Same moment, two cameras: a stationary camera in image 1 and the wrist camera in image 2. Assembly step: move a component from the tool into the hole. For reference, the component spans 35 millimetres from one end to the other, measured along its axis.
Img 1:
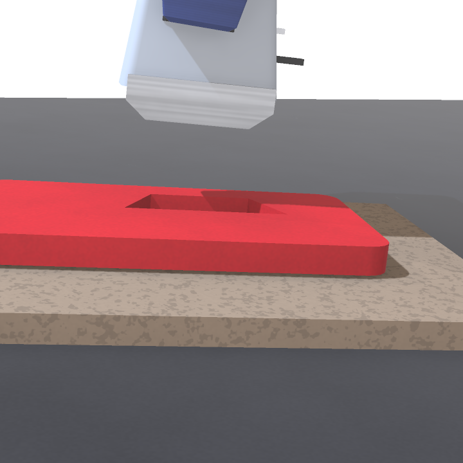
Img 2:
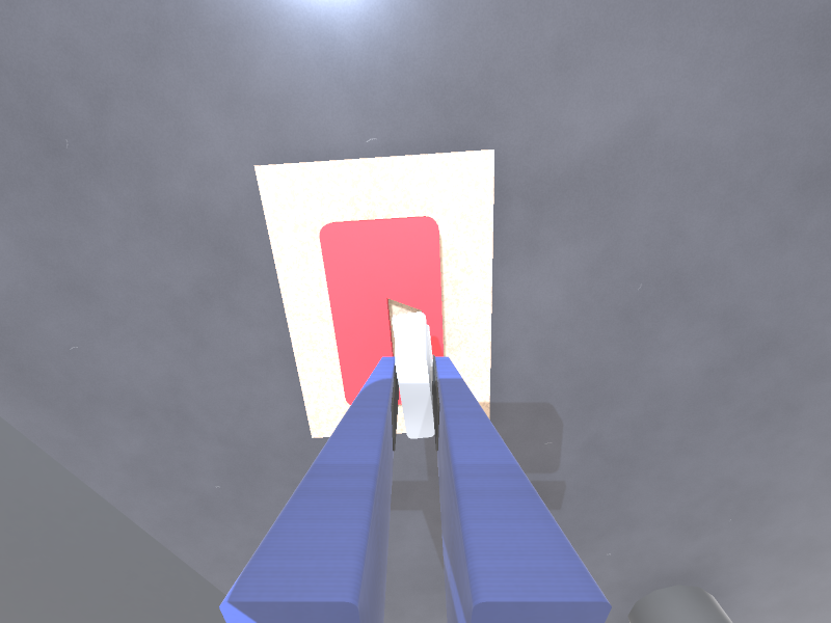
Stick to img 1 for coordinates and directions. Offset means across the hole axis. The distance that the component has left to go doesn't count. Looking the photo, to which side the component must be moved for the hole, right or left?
Right
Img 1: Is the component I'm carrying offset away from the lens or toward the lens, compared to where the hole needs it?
It's offset away from the lens.
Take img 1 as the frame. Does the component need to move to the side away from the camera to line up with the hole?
No
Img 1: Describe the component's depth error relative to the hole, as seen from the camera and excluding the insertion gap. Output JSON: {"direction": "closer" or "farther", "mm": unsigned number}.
{"direction": "farther", "mm": 3.9}
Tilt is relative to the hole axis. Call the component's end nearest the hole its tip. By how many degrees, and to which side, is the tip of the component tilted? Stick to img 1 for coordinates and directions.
2.3° to the left
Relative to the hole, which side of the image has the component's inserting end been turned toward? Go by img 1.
Left
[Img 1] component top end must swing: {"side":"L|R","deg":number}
{"side":"L","deg":2.3}
